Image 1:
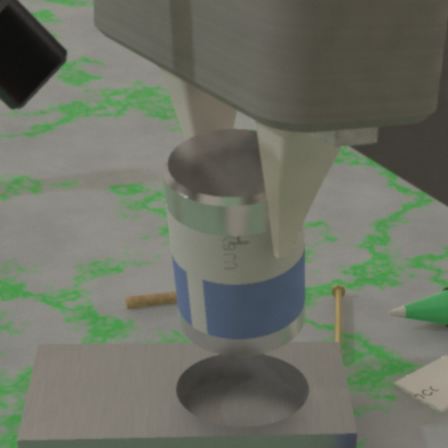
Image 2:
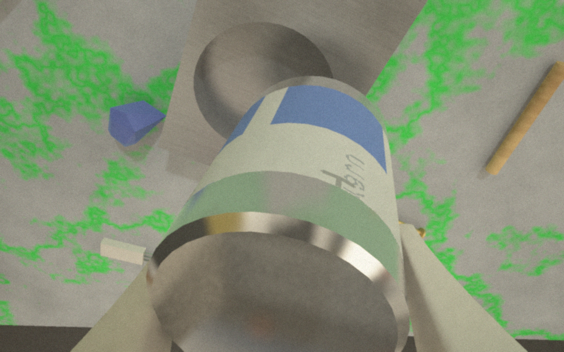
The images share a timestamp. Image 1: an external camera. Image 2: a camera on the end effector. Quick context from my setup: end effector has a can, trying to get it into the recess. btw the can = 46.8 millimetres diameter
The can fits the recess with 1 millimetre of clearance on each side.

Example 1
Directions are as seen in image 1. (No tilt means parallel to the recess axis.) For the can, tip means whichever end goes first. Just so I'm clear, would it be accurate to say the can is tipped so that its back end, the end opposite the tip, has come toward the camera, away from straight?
Yes
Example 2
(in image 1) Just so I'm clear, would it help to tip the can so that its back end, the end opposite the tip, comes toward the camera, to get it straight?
No
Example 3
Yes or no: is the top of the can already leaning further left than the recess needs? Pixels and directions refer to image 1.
yes
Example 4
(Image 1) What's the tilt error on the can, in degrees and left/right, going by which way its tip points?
3° right
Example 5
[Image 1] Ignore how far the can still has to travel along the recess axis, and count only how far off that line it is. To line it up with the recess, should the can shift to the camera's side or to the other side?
the camera's side
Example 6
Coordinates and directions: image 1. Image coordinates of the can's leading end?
(243, 319)
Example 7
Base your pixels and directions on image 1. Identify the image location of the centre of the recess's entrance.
(243, 387)
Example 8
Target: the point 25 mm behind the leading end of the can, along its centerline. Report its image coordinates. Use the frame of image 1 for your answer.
(239, 264)
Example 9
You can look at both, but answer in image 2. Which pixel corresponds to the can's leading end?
(312, 145)
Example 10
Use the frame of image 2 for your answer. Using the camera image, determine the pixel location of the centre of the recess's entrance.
(263, 94)
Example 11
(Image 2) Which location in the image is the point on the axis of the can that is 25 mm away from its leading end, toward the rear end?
(301, 189)
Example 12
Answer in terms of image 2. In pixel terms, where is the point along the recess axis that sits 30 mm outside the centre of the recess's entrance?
(252, 143)
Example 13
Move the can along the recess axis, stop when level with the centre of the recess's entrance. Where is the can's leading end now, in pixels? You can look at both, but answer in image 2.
(312, 117)
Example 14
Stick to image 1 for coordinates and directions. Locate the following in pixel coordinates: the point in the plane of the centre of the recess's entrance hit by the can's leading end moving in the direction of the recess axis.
(243, 359)
